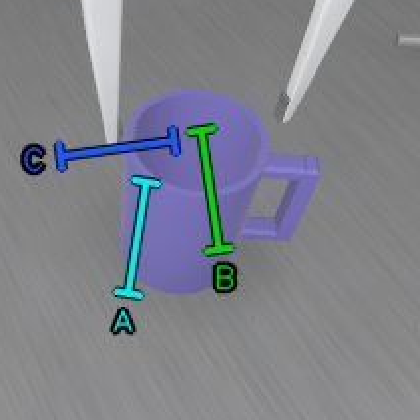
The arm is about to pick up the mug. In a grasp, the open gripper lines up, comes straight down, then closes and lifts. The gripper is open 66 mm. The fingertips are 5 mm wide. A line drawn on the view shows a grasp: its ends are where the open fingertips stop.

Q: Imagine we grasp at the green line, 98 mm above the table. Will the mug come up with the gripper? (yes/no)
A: no
